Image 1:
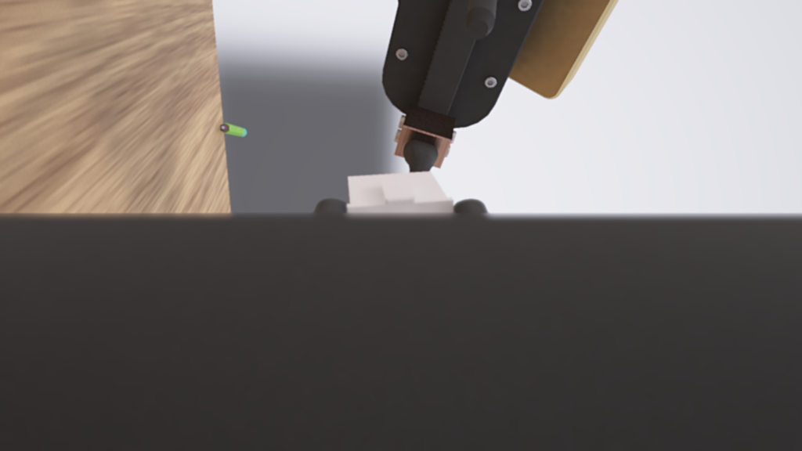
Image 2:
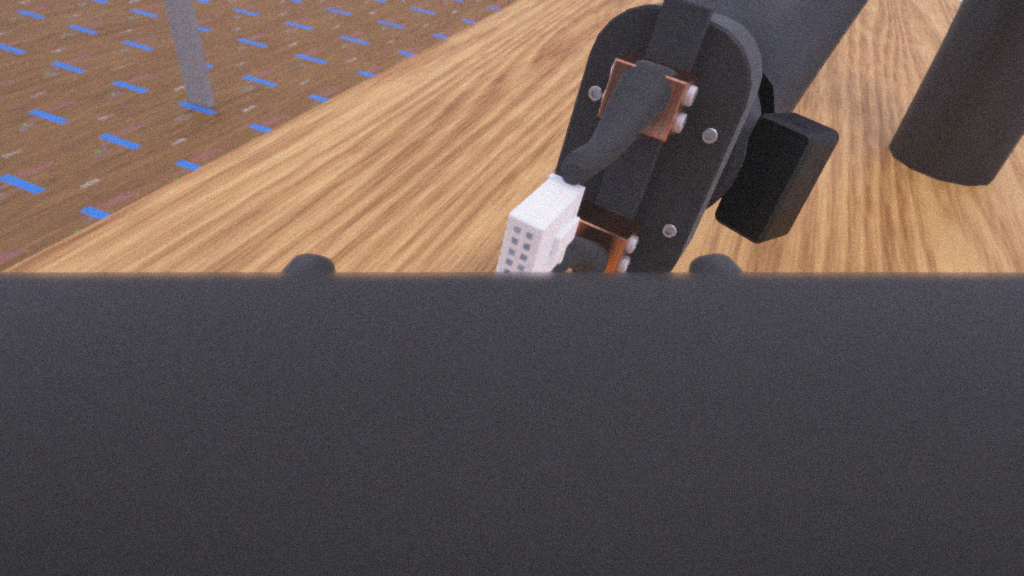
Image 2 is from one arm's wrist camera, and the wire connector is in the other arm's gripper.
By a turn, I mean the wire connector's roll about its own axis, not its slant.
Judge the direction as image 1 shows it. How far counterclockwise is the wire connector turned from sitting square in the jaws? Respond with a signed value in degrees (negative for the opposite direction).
1.5
